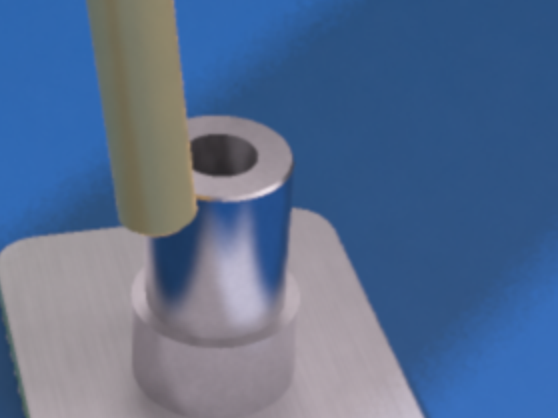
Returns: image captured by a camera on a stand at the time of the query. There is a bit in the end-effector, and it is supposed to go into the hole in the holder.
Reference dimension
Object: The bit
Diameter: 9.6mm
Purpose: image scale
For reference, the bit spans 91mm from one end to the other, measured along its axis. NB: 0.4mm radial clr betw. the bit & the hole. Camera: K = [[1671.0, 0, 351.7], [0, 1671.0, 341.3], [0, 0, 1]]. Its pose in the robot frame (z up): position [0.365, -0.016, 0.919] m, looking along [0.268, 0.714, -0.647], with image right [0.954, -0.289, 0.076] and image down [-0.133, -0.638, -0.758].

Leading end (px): [158, 217]
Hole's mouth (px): [220, 155]
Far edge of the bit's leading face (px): [159, 199]
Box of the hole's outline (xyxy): [181, 133, 258, 177]
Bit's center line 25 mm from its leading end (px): [134, 37]
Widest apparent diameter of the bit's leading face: 63 px
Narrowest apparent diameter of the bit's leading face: 36 px
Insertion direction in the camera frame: [-0.08, 0.76, 0.65]
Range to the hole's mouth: 22.6 cm
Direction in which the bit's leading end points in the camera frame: [0.03, 0.76, 0.65]
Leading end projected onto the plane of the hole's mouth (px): [158, 248]
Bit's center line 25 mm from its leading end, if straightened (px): [158, 38]
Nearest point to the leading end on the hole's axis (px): [221, 125]
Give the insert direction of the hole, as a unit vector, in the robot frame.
[0.00, 0.00, -1.00]
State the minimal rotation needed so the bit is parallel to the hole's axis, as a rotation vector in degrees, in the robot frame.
[2, 6, 0]
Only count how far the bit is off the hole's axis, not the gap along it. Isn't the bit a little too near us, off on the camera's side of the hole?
Yes
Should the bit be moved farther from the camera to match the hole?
Yes
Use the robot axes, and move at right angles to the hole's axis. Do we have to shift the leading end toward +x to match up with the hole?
Yes
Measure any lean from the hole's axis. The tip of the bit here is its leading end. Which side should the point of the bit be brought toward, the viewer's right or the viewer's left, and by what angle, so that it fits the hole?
The viewer's left, 6°
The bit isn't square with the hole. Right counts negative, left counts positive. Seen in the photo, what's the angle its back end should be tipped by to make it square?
-6°
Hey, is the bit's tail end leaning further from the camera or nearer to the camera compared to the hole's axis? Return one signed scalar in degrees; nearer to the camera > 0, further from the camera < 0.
-1
